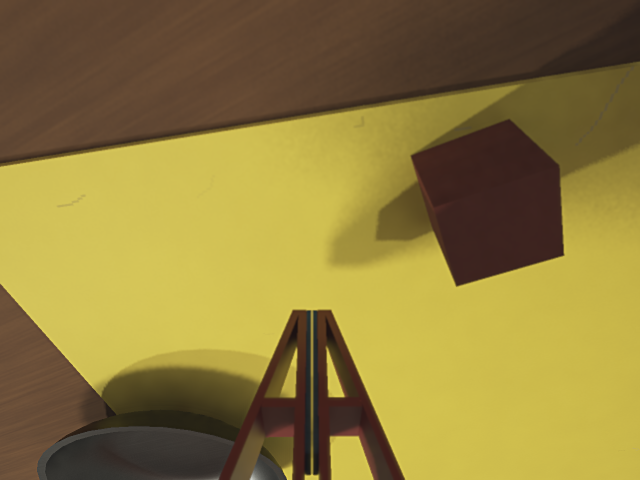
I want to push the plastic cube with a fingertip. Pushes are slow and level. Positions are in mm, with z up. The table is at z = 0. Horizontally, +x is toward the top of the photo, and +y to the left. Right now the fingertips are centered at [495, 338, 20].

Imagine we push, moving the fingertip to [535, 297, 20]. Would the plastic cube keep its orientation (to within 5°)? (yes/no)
no
